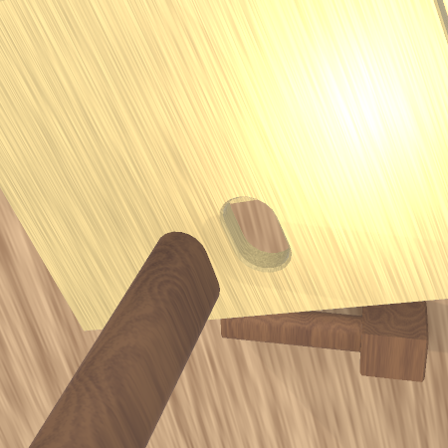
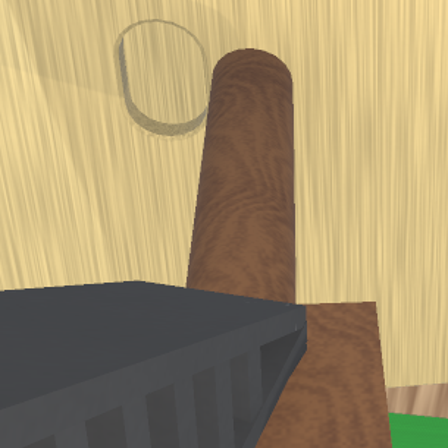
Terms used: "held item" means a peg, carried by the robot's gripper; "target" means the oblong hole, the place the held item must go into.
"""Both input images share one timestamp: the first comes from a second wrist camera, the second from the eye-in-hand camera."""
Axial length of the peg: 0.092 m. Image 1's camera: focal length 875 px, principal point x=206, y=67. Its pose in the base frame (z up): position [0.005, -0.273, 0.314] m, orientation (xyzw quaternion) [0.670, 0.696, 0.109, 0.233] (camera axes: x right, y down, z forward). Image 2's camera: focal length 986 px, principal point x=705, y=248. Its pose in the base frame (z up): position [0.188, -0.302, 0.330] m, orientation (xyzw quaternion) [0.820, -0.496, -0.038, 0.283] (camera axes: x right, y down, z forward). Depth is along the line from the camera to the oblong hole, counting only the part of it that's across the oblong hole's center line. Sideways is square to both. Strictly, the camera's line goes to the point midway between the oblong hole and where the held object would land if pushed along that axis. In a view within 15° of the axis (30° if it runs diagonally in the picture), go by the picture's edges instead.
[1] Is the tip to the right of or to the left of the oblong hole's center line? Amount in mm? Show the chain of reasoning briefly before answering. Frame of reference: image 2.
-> Tip at x=254, y=102, oblong hole at x=163, y=82
Gap along the axis ≈ 7.6 mm
Pushed straight in, it lands at x=255, y=84
Its miss has a component of 90.9 px to the right
Scale that way ≈ 7.43 px/mm
Offset = 90.9 / 7.43 = 12.2 mm
Answer: right, 12.2 mm

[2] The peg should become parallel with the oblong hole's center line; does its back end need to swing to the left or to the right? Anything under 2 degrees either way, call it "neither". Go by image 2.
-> neither

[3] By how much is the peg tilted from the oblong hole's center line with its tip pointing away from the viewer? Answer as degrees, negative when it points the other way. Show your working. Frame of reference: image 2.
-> Tip at x=254, y=102
30 mm back along its center line: x=248, y=213
If it were straight, that would be at x=245, y=195
The difference has a component of 17.8 px away from the viewer
At about 7.09 px/mm, that's 17.8 / 7.09 = 2.5 mm
Its back end leans asin(2.5 / 30) = 5° that way, so its tip points toward the viewer
Answer: -5

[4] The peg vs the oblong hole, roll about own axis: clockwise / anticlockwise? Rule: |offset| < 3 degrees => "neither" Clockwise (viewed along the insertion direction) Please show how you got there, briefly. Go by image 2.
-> Across its tip, its midline runs from x=217, y=101 to x=289, y=104
Matched to the oblong hole, that would run from x=217, y=102 to x=289, y=103
So it's rolled about 1° clockwise
Answer: neither
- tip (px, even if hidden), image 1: x=189, y=267
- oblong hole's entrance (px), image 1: x=255, y=235
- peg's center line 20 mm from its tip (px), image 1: x=151, y=336
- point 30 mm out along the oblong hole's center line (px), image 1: x=213, y=349
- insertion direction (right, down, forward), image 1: [0.29, -0.49, 0.82]
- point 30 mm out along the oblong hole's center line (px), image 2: x=138, y=169
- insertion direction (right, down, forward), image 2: [-0.33, -0.50, 0.80]
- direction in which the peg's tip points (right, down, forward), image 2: [-0.32, -0.57, 0.75]
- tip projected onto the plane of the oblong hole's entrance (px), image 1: x=200, y=242

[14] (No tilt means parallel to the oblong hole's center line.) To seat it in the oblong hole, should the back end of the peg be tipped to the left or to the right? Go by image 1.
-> right

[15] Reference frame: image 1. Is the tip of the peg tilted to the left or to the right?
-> The tip is tilted to the right.
